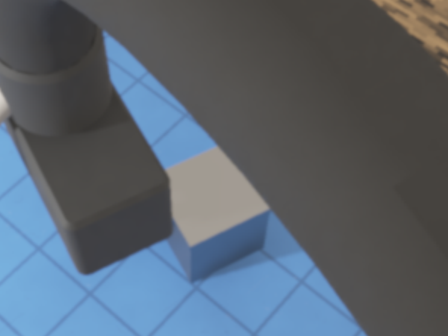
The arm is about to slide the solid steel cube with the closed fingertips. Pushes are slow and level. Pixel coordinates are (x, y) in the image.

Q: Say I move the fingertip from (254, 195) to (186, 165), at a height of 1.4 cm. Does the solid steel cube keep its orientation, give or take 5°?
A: No.
